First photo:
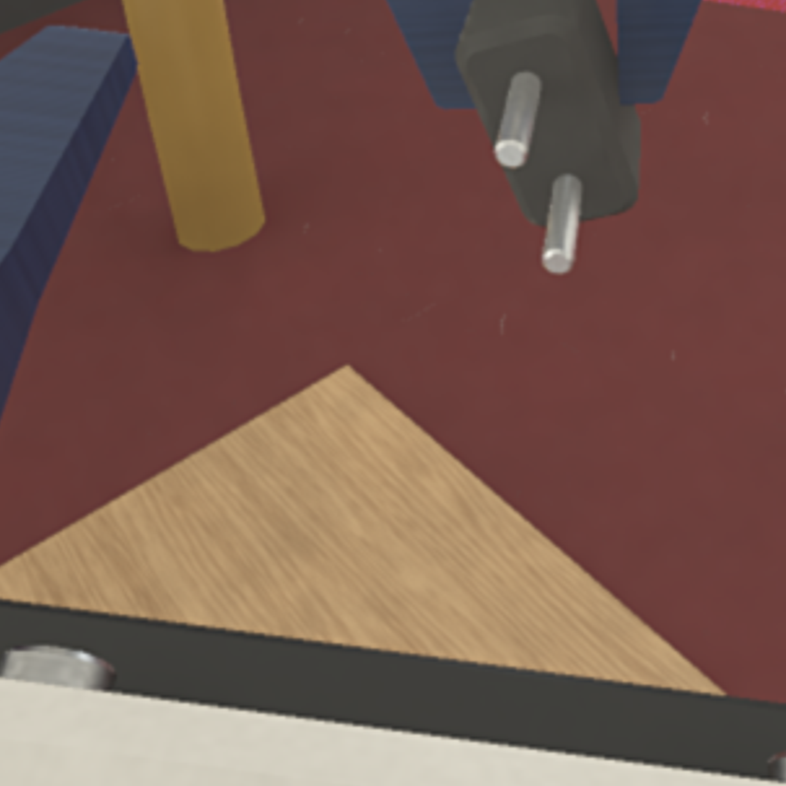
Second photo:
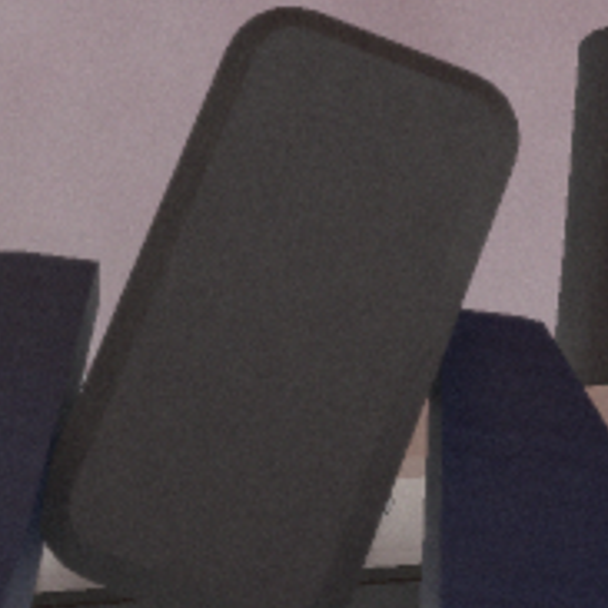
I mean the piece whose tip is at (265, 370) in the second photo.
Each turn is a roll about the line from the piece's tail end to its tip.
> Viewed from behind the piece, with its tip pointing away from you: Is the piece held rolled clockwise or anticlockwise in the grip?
Clockwise

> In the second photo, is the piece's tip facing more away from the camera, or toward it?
Away

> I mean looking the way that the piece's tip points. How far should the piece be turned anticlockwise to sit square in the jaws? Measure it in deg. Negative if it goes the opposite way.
14.4

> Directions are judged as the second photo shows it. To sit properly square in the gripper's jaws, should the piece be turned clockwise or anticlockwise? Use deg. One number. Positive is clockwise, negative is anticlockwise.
-14.4

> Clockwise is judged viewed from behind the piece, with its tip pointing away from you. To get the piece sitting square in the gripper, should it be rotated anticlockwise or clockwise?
Anticlockwise
